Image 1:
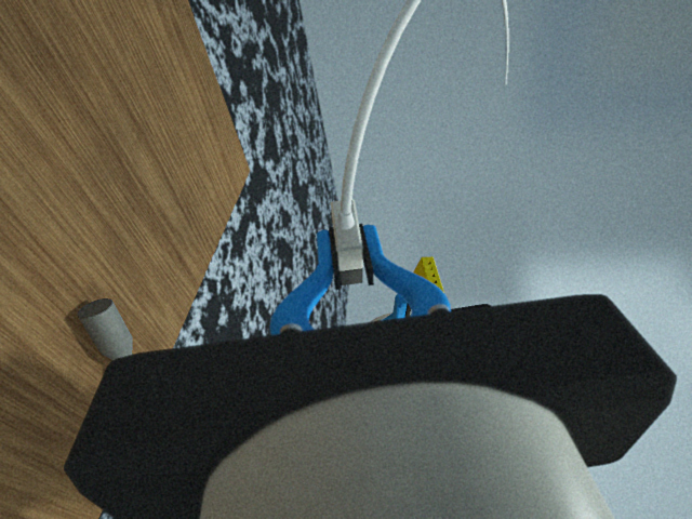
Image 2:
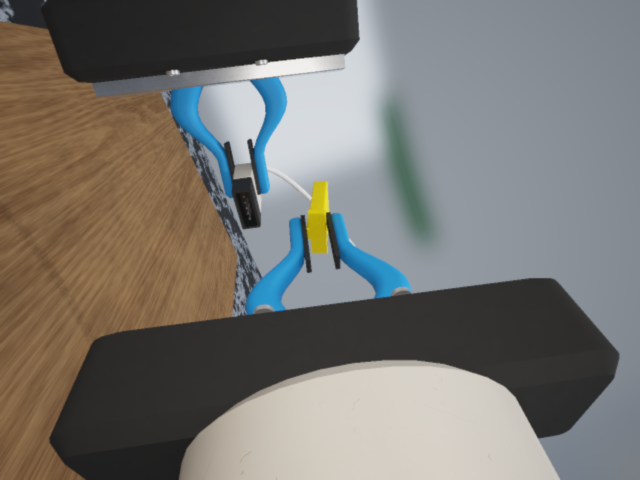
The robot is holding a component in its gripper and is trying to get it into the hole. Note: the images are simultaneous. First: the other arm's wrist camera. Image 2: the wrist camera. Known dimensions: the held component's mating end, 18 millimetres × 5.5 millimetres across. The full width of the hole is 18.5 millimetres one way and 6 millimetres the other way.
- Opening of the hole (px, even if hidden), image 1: [348, 260]
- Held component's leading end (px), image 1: [432, 275]
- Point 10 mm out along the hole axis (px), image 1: [349, 273]
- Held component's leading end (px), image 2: [321, 199]
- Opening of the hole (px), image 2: [246, 210]
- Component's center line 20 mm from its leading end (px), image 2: [318, 229]
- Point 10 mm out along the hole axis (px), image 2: [245, 223]
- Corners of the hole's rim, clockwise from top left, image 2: [234, 193], [248, 191], [257, 225], [244, 227]
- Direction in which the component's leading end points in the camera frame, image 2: [0.04, -0.67, 0.74]
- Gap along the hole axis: 8.7 mm
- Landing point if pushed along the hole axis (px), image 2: [319, 188]
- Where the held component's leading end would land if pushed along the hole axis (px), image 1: [436, 263]

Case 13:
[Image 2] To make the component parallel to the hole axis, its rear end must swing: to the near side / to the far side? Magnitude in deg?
Near side, 1°

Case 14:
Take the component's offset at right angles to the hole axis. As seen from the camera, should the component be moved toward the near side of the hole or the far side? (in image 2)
far

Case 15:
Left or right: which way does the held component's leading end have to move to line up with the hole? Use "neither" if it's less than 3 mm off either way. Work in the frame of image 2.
Left

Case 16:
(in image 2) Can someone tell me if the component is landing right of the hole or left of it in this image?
It's landing right of it.

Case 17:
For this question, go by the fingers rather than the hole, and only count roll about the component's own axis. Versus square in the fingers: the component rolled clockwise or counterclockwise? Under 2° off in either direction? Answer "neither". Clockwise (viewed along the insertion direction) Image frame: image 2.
neither

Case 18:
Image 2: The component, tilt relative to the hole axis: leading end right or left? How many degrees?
Right, 10°

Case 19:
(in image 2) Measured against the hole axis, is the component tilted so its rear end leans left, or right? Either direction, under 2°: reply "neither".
Left

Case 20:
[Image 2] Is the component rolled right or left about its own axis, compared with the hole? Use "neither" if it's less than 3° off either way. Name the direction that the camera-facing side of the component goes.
neither
